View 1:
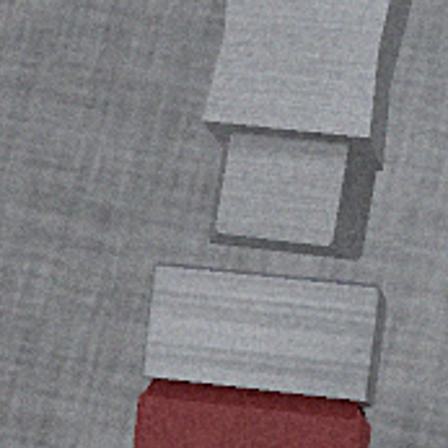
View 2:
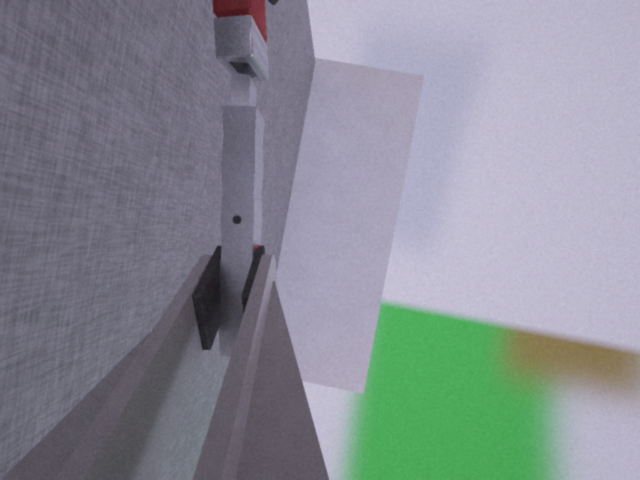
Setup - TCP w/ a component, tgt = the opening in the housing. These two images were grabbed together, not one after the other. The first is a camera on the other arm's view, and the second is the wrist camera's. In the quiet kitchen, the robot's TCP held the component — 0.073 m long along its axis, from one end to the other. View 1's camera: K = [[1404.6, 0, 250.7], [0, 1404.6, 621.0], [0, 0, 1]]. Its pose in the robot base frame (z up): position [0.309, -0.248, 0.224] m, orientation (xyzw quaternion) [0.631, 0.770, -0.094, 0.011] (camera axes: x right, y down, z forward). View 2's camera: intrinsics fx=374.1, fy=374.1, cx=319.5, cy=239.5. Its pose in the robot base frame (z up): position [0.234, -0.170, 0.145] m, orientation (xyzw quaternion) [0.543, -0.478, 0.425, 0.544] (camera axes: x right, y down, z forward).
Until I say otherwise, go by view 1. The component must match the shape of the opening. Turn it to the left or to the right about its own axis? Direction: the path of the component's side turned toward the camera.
Right
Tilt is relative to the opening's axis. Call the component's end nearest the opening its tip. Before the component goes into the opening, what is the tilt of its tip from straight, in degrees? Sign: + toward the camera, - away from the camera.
+4°
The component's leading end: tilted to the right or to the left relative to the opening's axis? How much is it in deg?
3 degrees left
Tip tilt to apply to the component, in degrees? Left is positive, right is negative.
-3°
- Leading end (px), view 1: (277, 245)
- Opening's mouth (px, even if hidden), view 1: (273, 280)
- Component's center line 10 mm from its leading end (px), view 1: (298, 126)
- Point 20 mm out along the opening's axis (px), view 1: (303, 34)
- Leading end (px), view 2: (245, 81)
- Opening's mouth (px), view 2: (244, 70)
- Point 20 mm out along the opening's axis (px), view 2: (249, 146)
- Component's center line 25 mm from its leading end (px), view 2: (243, 175)
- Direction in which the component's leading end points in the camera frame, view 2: [0.03, -1.00, -0.06]
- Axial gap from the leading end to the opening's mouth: 3 mm
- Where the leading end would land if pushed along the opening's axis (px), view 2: (244, 70)
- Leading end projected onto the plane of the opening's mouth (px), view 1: (273, 280)
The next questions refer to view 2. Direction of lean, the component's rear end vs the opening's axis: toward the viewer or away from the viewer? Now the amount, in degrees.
1 degree toward
